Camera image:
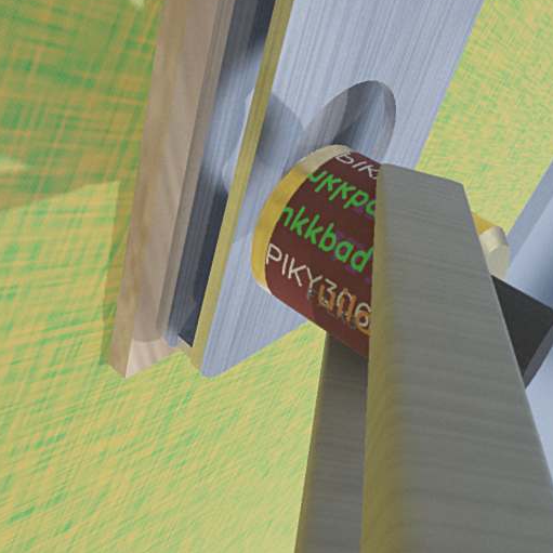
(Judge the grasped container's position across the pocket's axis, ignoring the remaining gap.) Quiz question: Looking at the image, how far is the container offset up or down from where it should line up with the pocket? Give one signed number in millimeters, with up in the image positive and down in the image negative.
-11.9 mm
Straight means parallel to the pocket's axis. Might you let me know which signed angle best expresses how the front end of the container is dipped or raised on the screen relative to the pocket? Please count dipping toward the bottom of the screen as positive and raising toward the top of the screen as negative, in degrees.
+5°
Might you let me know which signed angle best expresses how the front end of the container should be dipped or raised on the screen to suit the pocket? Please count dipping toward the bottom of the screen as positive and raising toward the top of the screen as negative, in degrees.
-5°
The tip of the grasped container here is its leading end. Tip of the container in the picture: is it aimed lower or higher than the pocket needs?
lower
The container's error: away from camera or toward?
Toward the camera.
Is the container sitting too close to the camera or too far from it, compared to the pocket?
Too close
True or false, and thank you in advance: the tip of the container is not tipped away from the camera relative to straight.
False
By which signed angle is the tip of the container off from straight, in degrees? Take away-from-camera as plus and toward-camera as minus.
+4°
